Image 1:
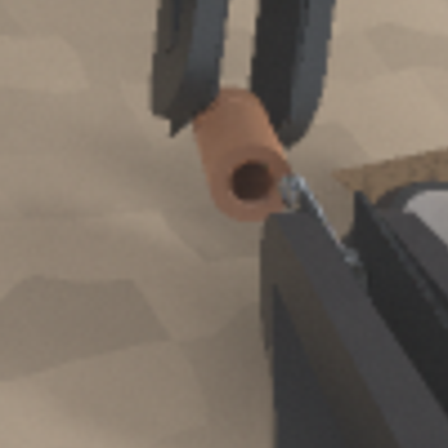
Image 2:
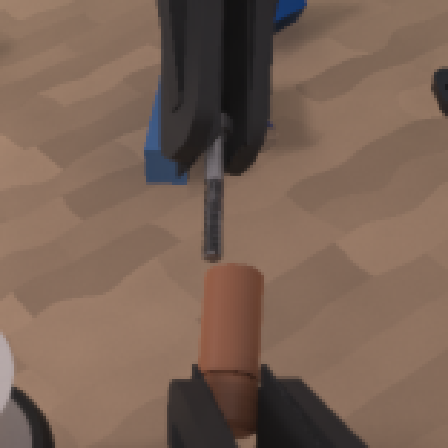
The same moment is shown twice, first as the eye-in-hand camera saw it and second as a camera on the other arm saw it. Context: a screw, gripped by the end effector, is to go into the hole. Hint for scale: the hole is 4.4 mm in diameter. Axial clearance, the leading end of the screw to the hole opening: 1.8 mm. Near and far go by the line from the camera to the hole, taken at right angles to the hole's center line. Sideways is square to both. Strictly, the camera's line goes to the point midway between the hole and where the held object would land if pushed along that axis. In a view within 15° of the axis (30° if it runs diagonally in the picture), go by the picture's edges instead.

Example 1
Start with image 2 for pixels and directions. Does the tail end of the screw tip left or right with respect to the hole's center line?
Left
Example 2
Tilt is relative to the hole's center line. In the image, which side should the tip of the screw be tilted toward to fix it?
Left
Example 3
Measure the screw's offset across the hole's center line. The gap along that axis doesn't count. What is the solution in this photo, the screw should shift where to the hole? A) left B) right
B
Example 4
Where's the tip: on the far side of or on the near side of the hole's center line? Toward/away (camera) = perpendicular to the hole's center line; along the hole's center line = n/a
Near side
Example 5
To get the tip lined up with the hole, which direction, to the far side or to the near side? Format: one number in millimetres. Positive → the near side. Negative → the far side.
-1.9
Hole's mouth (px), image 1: (251, 183)
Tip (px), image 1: (291, 187)
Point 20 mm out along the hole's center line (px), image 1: (278, 255)
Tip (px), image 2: (212, 258)
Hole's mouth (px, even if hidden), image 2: (234, 276)
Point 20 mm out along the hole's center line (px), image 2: (241, 160)
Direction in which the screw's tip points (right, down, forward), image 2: [-0.10, 0.92, -0.37]
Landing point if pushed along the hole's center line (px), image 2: (211, 269)
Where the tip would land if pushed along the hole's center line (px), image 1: (289, 181)
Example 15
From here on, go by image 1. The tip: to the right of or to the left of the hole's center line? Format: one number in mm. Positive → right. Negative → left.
3.7
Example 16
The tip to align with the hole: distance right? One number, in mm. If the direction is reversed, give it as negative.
-3.7
